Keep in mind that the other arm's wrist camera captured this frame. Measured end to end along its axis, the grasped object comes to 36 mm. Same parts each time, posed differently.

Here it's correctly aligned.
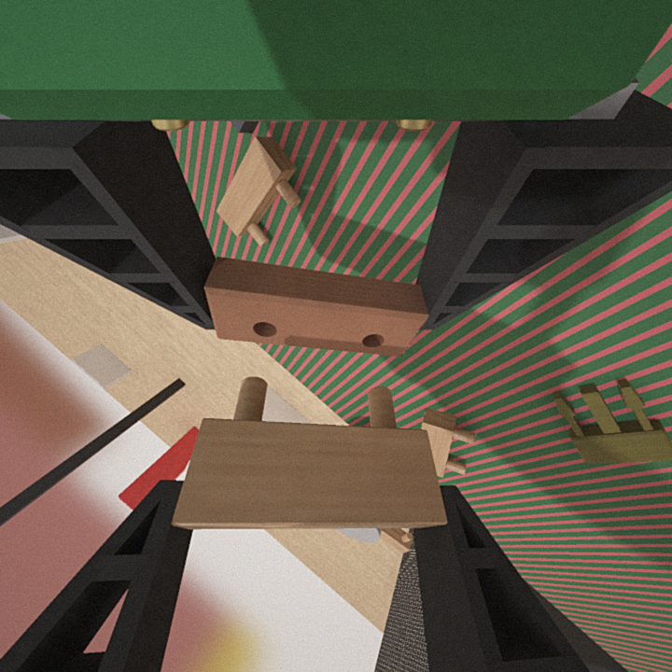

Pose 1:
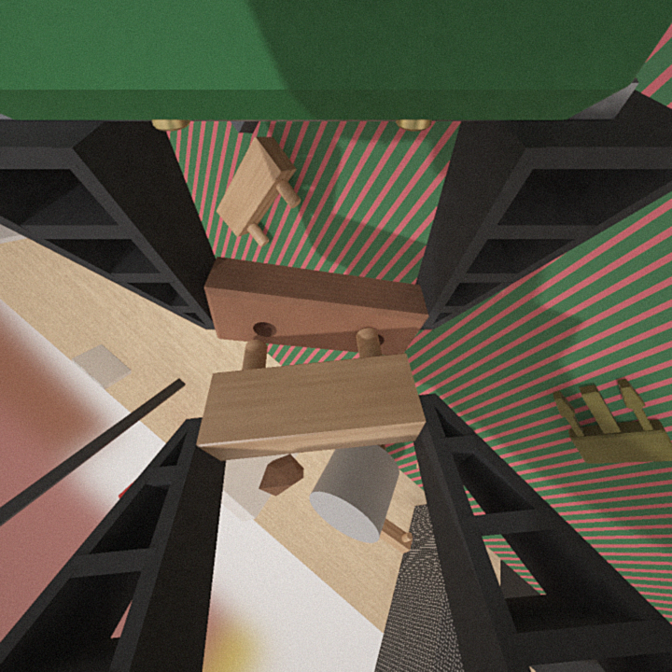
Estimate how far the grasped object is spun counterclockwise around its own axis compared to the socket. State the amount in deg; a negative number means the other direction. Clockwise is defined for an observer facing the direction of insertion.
14

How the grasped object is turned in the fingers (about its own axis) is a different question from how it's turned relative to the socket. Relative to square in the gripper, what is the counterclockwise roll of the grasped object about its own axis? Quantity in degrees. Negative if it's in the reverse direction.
0

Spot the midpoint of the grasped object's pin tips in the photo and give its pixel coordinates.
(311,339)

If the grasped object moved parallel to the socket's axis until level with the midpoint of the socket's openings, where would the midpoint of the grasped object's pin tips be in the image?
(311,335)

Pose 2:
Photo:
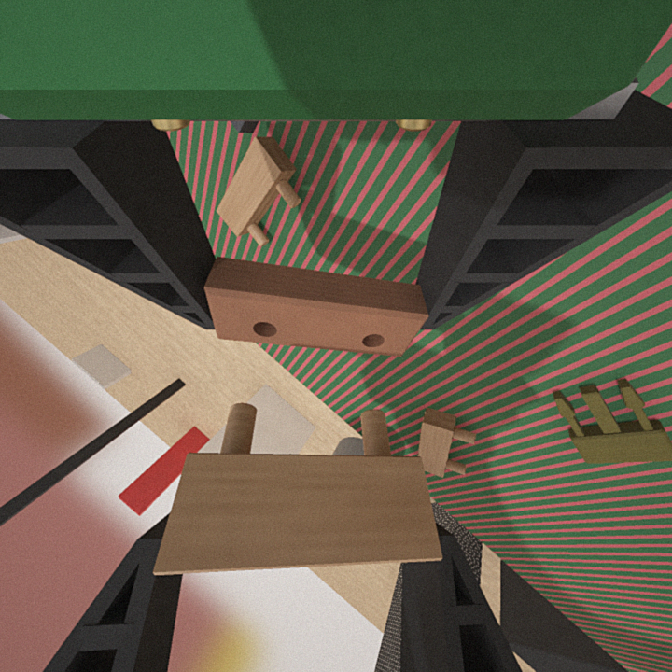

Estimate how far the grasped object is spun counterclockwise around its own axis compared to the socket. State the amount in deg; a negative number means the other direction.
0

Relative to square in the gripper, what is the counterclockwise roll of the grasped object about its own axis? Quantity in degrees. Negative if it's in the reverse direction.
0

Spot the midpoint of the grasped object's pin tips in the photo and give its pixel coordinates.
(310,410)

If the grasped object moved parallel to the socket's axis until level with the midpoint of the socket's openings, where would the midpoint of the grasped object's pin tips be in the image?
(314,339)

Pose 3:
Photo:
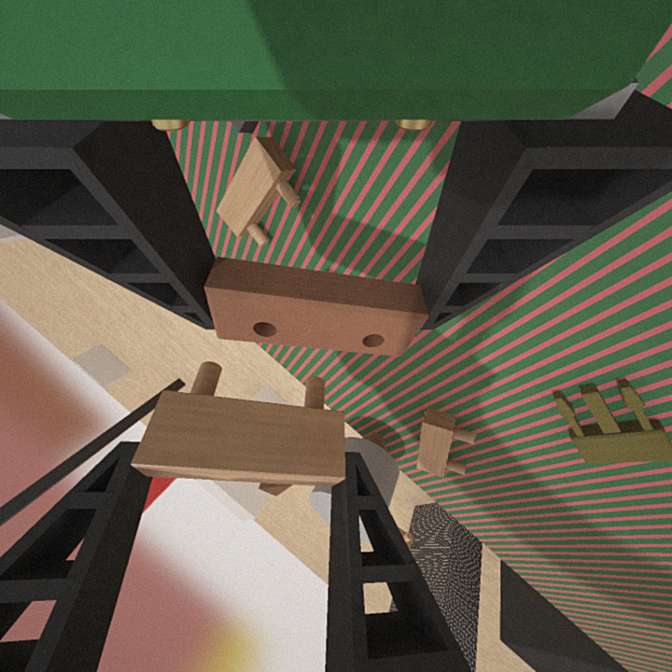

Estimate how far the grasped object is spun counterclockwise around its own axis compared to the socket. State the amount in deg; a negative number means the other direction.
-5

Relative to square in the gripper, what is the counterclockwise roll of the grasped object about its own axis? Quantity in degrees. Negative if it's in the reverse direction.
-2

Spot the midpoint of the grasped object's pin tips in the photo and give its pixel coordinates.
(265,373)

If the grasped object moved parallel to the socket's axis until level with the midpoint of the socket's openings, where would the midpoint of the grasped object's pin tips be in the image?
(268,357)

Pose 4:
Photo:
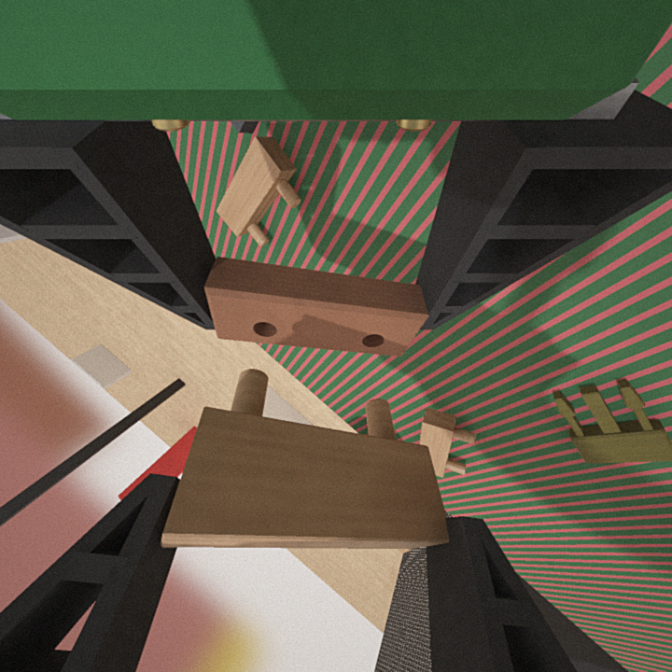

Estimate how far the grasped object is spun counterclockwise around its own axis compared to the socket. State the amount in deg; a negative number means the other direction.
-16

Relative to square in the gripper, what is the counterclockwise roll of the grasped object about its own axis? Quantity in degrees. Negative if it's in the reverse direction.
-15

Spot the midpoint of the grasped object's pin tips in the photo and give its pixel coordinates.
(321,390)

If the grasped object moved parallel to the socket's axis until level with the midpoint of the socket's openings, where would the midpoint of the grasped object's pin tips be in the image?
(322,328)

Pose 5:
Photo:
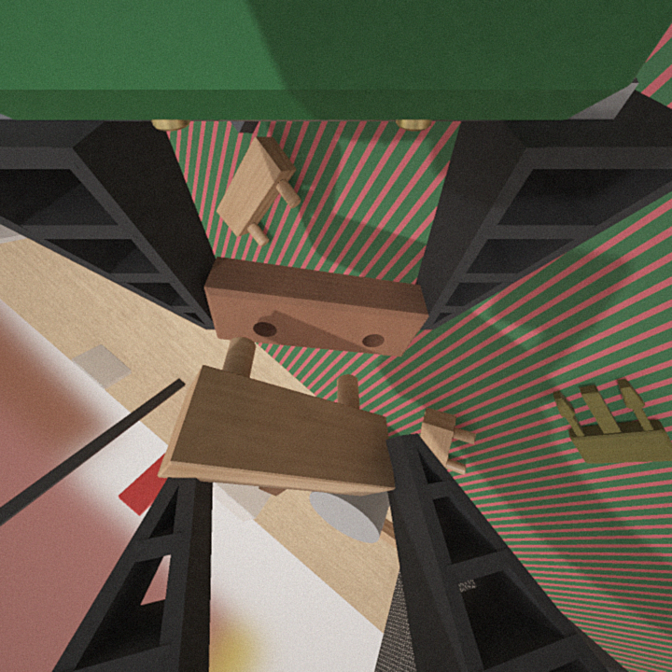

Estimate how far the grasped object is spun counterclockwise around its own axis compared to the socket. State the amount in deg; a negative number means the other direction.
-25

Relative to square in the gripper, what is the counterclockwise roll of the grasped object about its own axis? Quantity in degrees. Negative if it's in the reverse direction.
-26

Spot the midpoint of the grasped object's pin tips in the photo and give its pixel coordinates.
(300,362)

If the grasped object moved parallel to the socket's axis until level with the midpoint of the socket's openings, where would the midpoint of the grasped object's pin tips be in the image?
(302,335)

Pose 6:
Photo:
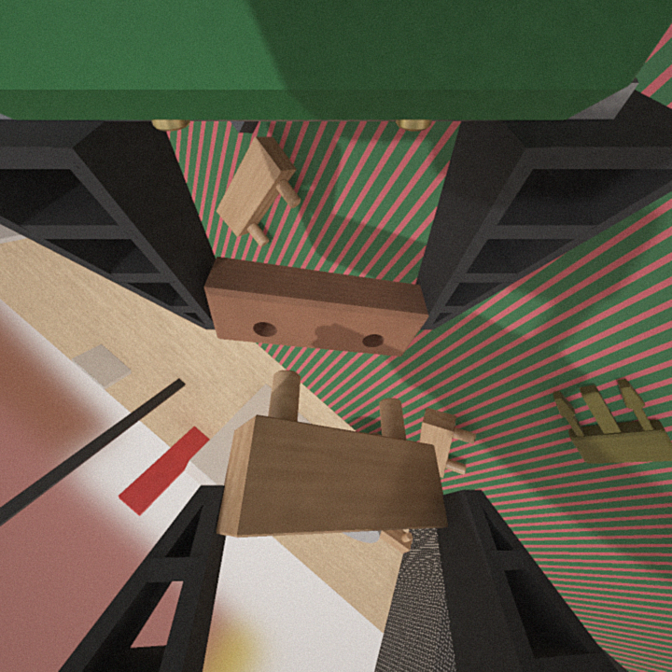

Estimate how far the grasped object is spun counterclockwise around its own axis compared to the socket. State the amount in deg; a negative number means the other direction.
-23

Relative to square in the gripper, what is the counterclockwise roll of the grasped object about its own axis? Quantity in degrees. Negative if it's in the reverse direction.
-23

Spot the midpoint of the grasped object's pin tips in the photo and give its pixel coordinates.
(344,389)

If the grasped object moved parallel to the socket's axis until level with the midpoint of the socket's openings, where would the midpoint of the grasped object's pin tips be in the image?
(342,336)

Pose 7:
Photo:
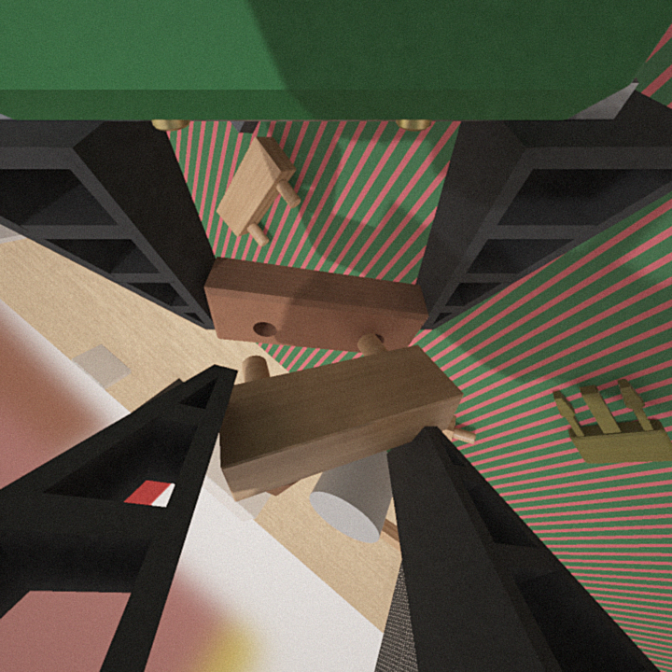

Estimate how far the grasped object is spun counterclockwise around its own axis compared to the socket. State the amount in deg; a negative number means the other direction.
5

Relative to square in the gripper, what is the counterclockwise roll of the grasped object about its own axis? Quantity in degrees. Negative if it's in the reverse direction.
24

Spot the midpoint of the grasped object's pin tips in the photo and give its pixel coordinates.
(314,351)

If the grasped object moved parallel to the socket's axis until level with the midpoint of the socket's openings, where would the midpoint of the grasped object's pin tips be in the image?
(314,332)
